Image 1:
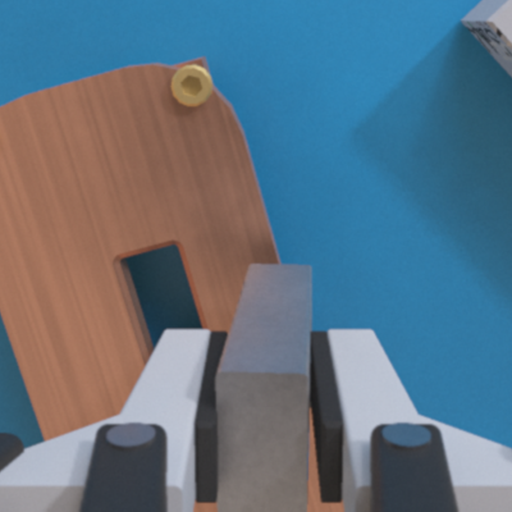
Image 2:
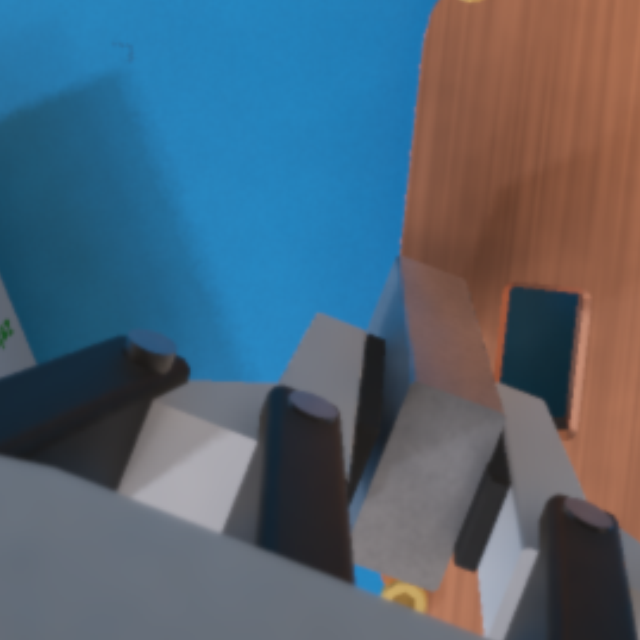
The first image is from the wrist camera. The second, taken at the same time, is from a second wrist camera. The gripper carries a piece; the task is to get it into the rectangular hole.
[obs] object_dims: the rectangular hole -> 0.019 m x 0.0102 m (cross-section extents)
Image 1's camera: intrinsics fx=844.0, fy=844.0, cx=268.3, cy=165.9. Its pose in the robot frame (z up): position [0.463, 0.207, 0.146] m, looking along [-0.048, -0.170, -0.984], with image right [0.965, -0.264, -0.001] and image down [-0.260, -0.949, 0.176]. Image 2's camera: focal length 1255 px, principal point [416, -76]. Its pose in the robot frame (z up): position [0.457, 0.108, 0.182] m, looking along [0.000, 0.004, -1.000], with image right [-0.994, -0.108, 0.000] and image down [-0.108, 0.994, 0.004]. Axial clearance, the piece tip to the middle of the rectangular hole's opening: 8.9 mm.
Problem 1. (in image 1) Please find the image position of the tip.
[279, 322]
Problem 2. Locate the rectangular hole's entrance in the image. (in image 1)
[163, 305]
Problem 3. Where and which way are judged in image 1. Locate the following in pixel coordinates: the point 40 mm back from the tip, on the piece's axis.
[262, 449]
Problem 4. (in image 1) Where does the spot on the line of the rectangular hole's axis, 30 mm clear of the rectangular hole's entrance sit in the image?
[135, 382]
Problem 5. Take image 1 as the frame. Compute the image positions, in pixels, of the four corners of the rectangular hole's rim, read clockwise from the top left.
[117, 260], [176, 244], [208, 350], [150, 365]
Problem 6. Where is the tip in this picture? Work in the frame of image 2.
[406, 334]
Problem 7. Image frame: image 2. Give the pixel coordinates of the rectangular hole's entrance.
[540, 361]
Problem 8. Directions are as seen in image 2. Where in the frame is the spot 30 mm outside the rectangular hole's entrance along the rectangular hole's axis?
[566, 455]
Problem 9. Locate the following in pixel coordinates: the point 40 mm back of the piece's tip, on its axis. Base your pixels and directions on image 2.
[424, 482]
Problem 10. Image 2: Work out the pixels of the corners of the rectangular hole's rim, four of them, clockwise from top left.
[510, 288], [585, 296], [570, 434], [495, 426]
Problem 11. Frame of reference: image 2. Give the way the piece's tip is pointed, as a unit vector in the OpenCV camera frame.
[-0.05, -0.03, 1.00]
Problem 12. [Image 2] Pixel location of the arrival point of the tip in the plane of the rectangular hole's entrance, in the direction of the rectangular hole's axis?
[406, 312]
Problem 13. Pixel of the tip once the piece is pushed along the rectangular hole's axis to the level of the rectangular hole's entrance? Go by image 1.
[279, 303]
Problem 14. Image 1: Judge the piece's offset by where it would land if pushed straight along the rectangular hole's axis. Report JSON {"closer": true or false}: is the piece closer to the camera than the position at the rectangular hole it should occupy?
{"closer": true}
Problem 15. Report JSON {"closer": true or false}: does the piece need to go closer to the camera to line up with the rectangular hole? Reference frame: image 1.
{"closer": false}
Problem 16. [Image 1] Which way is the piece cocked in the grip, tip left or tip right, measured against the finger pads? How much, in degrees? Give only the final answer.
right, 3.5 deg
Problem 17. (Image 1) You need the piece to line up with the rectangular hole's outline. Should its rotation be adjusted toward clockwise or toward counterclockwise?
It should be adjusted toward counterclockwise.
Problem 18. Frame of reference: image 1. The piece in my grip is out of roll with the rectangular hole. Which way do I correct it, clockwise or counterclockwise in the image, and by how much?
Counterclockwise, by 15.3°.
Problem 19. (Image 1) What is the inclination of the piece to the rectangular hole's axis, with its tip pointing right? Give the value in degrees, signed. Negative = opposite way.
3.4
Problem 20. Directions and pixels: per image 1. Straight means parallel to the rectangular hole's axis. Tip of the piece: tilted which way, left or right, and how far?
3.4° to the right
